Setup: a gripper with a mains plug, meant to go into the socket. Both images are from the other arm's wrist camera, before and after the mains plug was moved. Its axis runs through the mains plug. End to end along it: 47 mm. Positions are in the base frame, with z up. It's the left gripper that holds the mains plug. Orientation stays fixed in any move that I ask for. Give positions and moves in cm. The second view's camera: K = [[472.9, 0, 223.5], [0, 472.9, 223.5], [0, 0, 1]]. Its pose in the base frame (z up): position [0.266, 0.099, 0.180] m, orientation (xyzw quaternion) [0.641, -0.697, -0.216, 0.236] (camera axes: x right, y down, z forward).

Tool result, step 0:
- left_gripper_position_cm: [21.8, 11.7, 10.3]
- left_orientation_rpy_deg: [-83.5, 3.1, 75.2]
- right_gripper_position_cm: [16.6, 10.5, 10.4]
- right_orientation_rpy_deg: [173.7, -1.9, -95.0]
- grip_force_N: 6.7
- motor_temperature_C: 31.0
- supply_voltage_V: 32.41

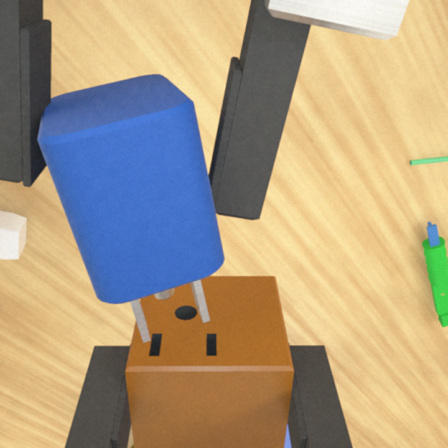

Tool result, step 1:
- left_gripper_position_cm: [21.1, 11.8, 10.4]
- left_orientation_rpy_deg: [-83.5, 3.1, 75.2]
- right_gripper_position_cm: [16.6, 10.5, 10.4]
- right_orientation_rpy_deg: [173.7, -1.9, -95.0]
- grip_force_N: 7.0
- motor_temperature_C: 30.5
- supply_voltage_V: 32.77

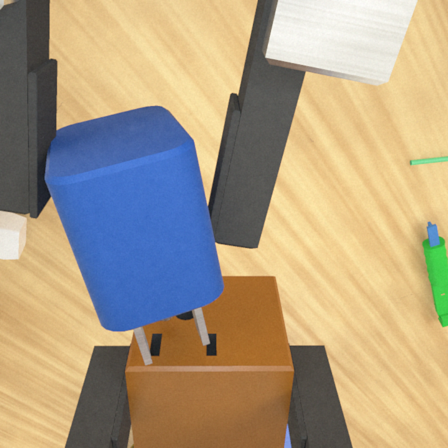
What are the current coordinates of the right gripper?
[16.6, 10.5, 10.4]
